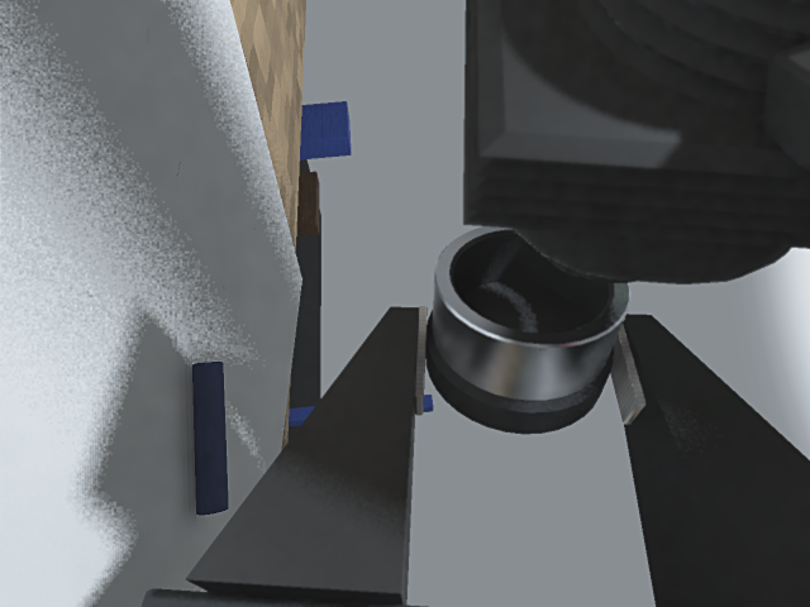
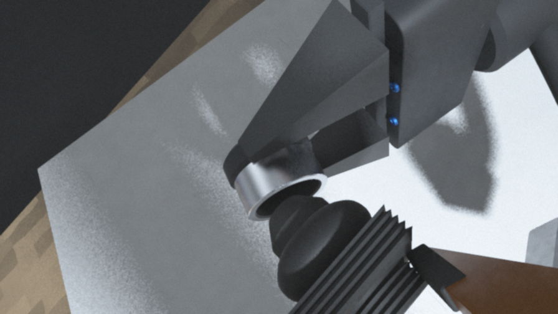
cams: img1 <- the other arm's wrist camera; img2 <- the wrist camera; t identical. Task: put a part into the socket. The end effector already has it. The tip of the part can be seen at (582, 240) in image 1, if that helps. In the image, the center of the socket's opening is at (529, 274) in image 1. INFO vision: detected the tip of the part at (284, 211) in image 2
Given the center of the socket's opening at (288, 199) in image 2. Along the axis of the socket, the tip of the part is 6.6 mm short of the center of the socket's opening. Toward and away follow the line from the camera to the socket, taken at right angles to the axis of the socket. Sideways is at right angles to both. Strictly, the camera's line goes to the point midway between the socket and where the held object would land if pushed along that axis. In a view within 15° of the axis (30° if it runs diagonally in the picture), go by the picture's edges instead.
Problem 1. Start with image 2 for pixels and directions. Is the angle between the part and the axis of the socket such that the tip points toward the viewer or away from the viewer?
Away

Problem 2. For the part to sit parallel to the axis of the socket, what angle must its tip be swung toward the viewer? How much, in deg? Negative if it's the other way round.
+7

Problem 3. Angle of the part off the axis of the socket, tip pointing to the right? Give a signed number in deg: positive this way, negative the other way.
-19

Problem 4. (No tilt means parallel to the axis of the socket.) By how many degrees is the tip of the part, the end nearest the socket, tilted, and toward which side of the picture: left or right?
19° to the left

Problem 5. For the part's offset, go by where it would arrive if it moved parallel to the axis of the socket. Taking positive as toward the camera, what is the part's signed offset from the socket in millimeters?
+9.0 mm
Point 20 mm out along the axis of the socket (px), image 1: (548, 185)
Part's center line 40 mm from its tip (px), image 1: (701, 52)
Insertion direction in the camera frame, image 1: [0.02, 0.73, 0.68]
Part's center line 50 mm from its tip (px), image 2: (382, 302)
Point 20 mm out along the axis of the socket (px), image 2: (309, 240)
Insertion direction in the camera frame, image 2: [-0.43, -0.81, 0.40]
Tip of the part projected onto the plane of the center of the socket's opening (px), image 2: (277, 198)
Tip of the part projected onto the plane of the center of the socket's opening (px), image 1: (574, 266)

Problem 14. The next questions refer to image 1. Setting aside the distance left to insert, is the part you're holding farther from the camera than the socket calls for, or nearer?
Farther

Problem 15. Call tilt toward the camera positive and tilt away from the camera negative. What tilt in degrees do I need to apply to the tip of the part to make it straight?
+18°

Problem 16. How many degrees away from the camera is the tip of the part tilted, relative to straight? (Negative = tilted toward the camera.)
18°
